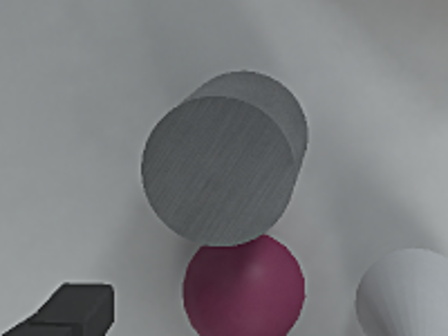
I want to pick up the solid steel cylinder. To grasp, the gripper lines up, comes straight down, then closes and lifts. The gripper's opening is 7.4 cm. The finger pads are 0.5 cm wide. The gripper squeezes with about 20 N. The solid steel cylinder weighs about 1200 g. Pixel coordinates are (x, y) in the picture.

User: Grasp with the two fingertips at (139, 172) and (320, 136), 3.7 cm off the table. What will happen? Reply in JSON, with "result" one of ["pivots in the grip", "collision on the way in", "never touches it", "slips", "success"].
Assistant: {"result": "success"}
